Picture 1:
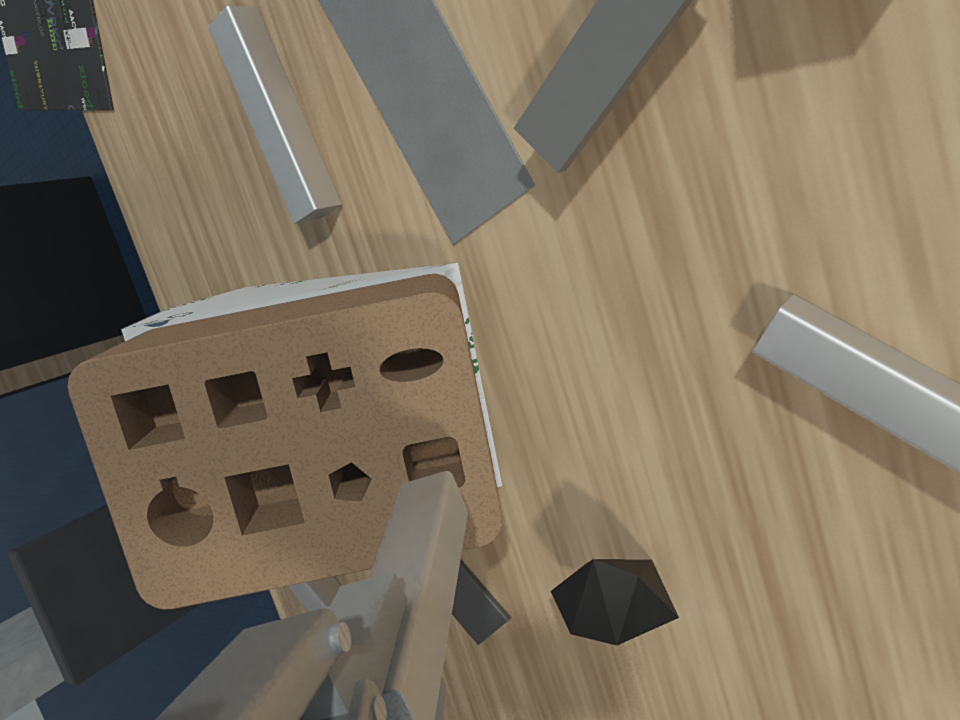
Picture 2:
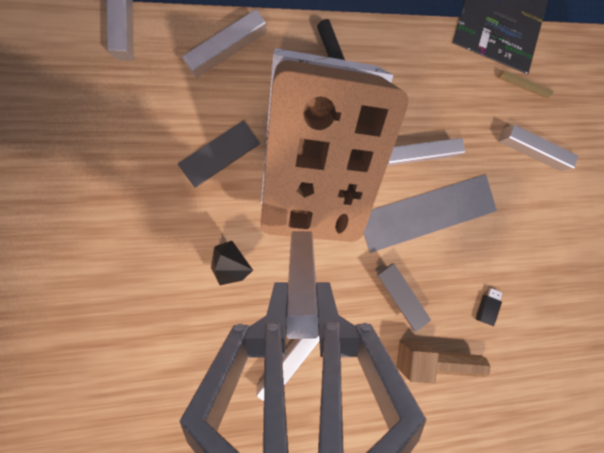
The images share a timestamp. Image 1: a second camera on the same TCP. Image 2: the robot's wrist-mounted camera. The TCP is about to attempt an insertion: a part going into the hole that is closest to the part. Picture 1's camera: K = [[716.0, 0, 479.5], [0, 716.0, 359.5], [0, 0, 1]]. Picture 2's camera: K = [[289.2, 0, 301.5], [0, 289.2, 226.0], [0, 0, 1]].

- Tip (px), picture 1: x=434, y=500
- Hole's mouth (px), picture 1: x=434, y=466
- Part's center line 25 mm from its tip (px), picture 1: x=422, y=548
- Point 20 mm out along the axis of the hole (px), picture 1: x=433, y=491
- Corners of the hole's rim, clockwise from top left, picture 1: x=400, y=446, x=456, y=435, x=466, y=486, x=412, y=497
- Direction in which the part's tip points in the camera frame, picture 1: [0.07, -0.32, 0.95]
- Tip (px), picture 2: x=301, y=240
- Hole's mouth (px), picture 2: x=300, y=219
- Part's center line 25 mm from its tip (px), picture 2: x=302, y=259
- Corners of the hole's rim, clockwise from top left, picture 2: x=290, y=209, x=313, y=211, x=309, y=229, x=287, y=227
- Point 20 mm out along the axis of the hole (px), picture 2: x=301, y=234
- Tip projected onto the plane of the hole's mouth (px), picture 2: x=300, y=220
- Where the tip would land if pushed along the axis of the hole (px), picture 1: x=435, y=466
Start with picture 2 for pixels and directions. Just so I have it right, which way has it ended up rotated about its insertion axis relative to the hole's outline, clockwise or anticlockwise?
Anticlockwise
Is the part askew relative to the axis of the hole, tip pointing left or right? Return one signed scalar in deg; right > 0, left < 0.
2
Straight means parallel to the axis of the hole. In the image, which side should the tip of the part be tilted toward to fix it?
Left
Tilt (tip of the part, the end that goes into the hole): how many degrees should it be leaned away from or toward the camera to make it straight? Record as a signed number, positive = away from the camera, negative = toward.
-8°
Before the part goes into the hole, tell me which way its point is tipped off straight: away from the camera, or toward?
Away
